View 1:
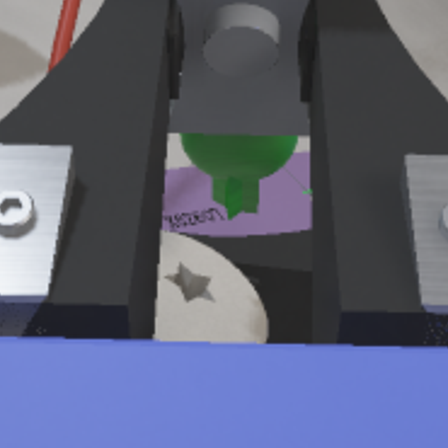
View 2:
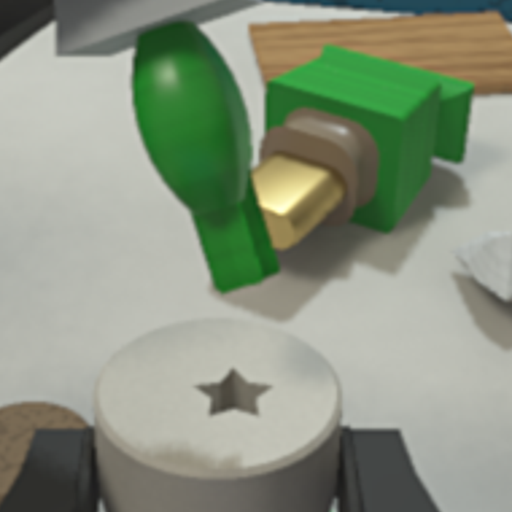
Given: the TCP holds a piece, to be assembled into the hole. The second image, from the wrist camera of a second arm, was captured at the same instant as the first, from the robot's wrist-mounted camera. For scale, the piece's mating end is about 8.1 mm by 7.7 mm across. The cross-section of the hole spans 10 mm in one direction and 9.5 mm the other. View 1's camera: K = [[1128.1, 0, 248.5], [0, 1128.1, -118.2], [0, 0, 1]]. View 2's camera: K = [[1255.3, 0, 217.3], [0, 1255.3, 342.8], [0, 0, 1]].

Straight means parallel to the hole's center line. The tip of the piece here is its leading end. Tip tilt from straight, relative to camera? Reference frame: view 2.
27° toward the camera.
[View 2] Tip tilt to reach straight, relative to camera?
27° away from the camera.
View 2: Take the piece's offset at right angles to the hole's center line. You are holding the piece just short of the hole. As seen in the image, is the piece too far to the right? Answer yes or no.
Yes
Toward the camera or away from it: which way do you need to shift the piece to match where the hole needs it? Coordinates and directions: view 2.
Away
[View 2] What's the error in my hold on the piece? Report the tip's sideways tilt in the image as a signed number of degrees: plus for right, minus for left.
18°
